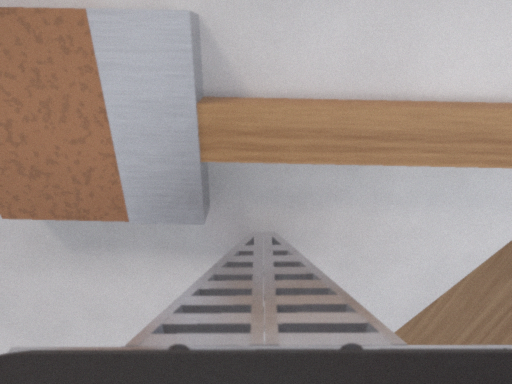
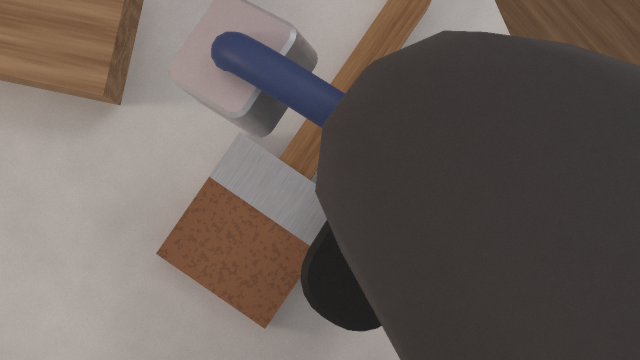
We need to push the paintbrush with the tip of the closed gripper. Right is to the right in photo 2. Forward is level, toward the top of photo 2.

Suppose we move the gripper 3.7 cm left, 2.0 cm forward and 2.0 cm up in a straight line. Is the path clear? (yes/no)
yes
